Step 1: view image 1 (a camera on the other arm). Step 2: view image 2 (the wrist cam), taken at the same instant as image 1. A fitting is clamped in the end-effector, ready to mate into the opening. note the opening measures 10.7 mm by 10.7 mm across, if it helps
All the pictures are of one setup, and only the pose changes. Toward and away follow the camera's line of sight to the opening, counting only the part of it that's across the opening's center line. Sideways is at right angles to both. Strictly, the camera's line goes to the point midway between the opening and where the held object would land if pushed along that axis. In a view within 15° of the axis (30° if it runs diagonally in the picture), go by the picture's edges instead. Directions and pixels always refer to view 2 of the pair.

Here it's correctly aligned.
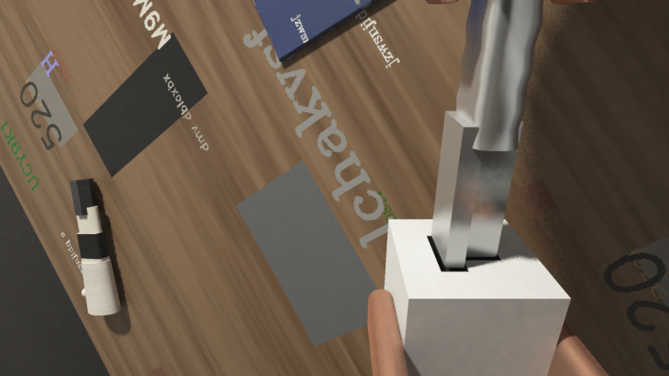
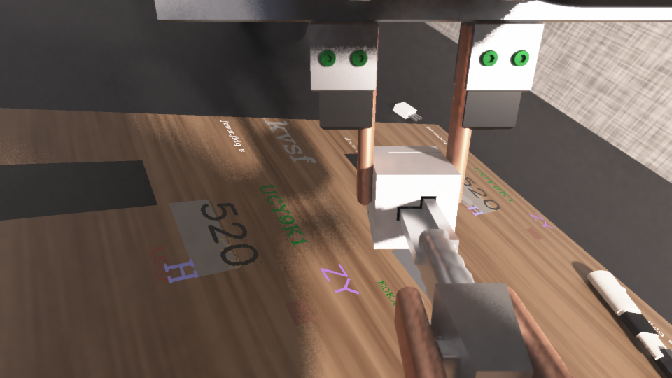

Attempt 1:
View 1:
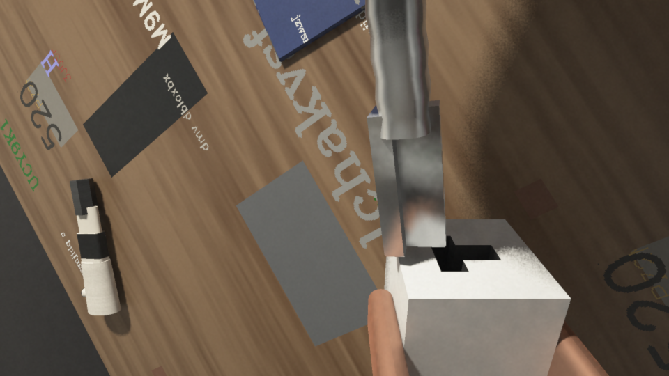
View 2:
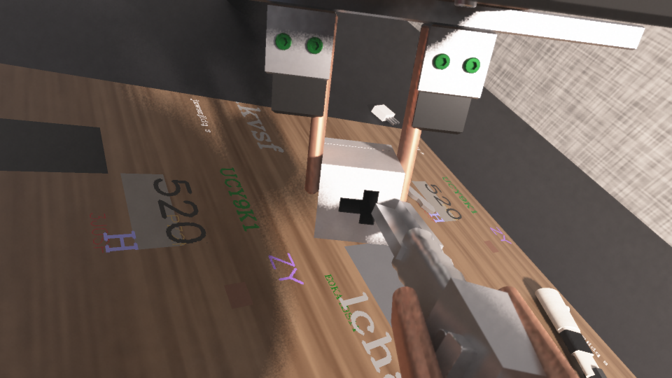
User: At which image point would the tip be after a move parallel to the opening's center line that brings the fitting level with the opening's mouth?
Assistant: [387, 209]
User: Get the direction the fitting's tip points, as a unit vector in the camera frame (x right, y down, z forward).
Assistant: [-0.16, -0.37, 0.92]

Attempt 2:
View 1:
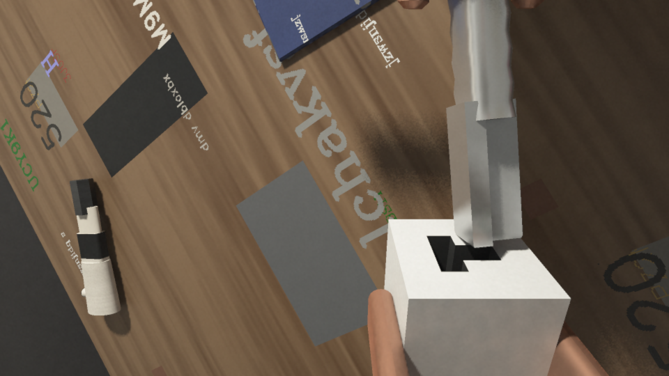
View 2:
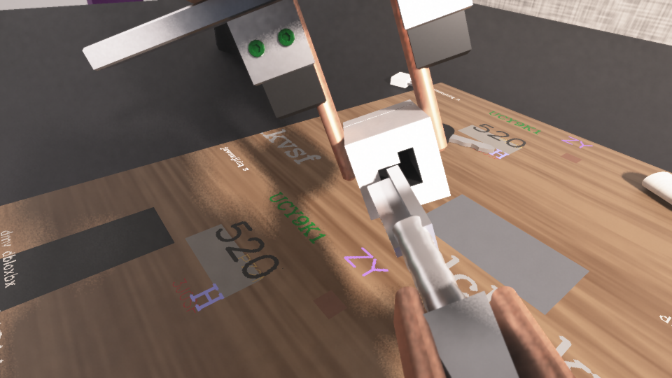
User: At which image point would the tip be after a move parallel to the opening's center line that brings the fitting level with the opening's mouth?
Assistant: [384, 181]
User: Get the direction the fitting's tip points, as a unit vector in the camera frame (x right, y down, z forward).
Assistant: [-0.20, -0.58, 0.79]
